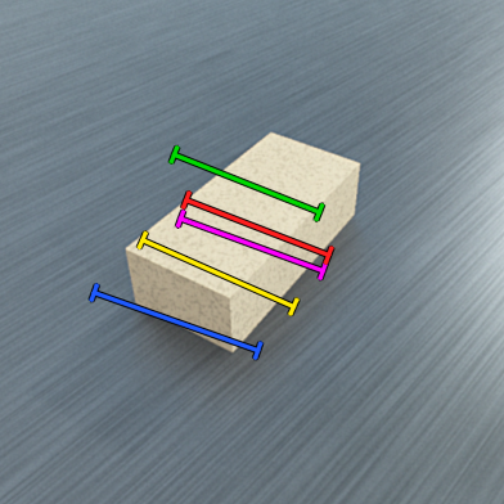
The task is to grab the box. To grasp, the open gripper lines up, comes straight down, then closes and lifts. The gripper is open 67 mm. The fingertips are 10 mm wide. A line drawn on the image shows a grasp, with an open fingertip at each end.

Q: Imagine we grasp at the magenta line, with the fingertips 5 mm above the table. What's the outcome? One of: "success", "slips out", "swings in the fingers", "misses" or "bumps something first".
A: success
